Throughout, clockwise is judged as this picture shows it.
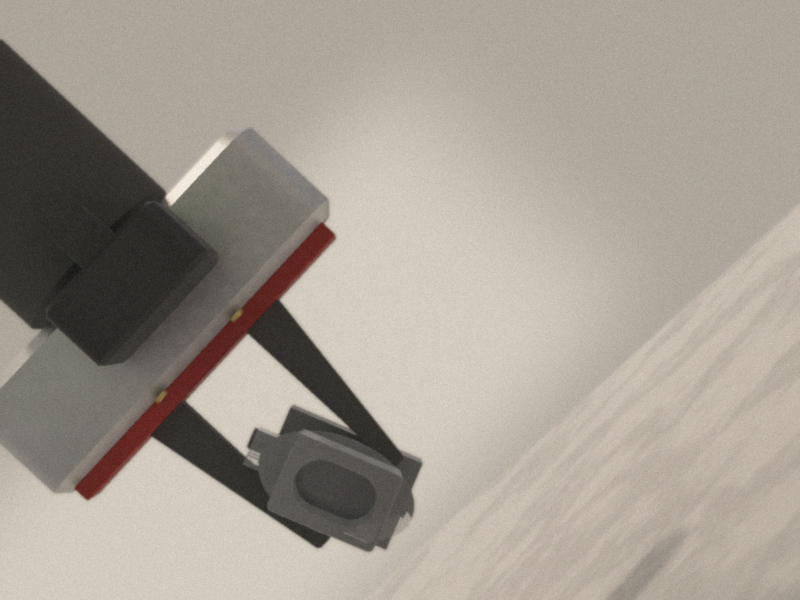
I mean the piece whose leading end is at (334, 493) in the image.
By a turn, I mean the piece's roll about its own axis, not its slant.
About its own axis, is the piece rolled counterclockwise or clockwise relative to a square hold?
counterclockwise

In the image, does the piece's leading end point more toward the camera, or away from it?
toward

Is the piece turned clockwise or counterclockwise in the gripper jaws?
counterclockwise
